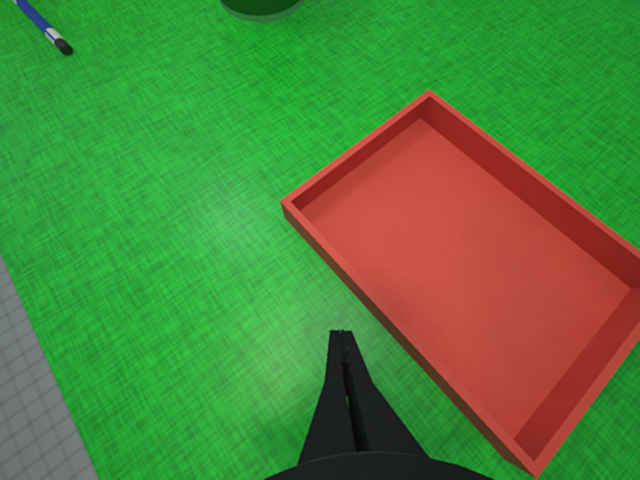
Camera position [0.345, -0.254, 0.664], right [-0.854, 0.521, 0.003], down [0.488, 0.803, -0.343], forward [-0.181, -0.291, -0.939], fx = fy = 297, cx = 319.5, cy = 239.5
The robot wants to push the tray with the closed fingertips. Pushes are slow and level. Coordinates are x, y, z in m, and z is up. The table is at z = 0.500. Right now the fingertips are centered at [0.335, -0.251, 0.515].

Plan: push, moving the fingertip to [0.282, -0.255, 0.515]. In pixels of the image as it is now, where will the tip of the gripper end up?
[424, 279]

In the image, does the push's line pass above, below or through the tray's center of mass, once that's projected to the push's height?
Through it

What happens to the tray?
It slides along with almost no turn.
